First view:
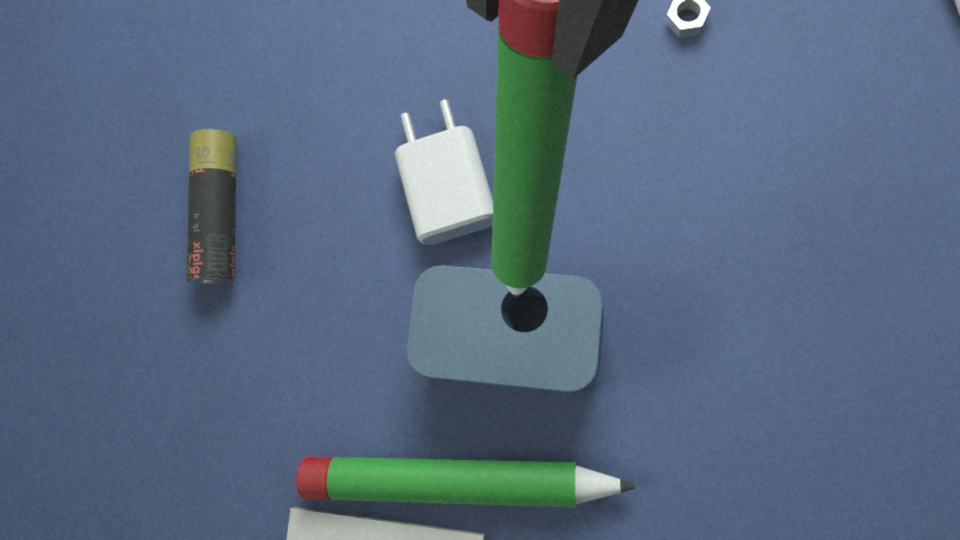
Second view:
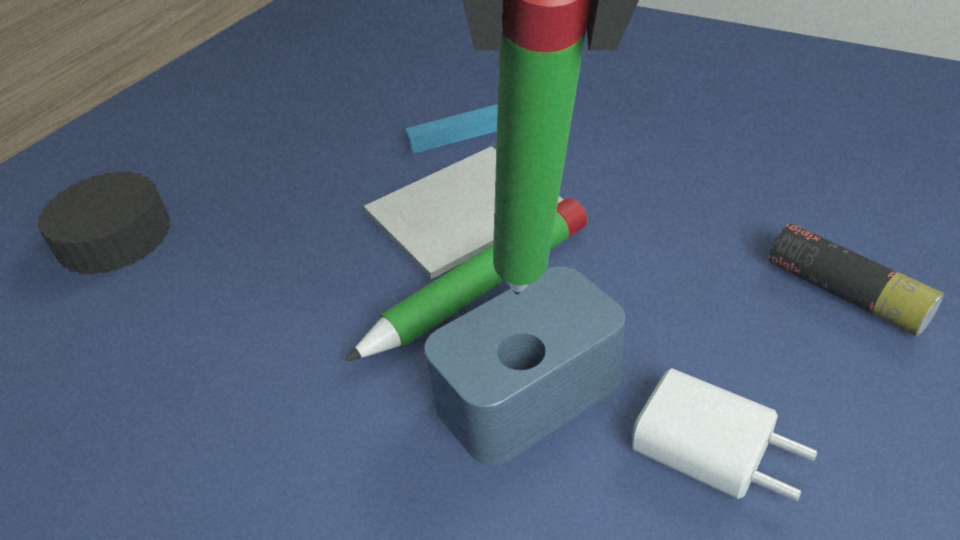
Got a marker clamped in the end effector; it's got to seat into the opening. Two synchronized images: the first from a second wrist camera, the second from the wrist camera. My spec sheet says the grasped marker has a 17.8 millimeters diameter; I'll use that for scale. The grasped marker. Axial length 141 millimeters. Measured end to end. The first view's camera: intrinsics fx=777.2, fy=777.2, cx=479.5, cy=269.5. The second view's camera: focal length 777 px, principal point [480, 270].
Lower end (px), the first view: [515, 295]
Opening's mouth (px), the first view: [524, 308]
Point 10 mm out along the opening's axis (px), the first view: [521, 305]
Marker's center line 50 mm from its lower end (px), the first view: [522, 221]
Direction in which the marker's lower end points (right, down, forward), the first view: [0.00, 0.46, 0.89]
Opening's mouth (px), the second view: [521, 351]
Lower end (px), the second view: [517, 292]
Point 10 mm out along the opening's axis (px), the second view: [520, 333]
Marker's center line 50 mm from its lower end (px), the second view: [524, 218]
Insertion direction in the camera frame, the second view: [0.08, 0.73, 0.68]
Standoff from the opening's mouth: 33 mm
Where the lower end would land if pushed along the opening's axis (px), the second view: [521, 353]
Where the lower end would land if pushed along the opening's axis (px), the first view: [526, 306]
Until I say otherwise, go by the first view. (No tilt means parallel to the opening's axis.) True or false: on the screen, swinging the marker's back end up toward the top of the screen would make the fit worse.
True
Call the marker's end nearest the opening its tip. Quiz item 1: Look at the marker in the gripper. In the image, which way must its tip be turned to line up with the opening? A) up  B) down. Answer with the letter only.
A
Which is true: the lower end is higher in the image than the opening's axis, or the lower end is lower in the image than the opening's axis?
Higher
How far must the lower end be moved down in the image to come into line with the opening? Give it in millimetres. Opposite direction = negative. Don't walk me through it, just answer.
1
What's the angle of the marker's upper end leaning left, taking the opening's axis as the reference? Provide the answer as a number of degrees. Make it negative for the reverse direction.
-9
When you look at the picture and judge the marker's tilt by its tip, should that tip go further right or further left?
The tip should go further right.
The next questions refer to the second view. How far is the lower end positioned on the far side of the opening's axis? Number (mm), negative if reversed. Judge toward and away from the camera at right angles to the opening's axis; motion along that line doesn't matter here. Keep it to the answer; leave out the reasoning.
-1
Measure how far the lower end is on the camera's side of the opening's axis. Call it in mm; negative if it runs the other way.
1
